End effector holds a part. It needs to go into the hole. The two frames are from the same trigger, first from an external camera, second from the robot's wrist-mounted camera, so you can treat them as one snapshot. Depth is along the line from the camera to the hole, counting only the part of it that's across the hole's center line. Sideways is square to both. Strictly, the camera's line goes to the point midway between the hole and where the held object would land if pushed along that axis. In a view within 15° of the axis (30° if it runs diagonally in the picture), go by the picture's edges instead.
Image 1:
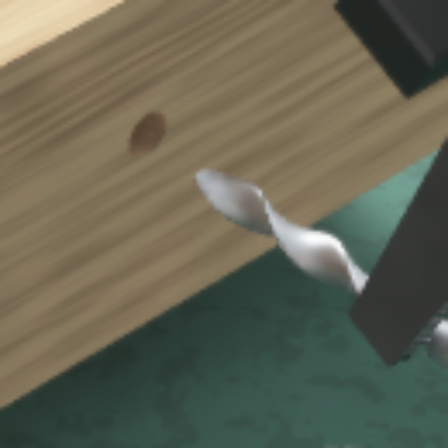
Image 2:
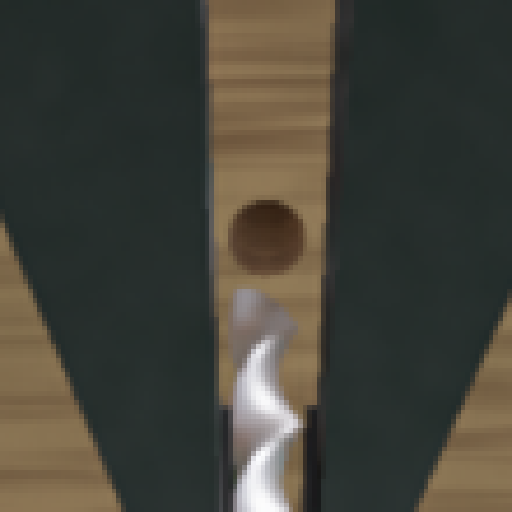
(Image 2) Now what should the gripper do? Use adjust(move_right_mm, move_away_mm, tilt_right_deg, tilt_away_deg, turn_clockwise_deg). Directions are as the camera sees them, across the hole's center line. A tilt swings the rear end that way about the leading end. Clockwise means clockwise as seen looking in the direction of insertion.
adjust(0.4, 0.0, 0, 0, 0)
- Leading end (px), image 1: (207, 178)
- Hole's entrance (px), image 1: (147, 134)
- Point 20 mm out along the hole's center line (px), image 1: (279, 224)
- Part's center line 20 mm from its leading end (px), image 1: (342, 270)
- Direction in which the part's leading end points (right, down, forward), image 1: [-0.68, -0.45, 0.57]
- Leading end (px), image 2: (262, 310)
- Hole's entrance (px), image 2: (266, 238)
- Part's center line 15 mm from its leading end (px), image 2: (264, 435)
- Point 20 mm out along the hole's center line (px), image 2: (269, 394)
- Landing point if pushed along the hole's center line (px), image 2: (261, 238)
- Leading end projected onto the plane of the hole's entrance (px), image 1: (145, 135)
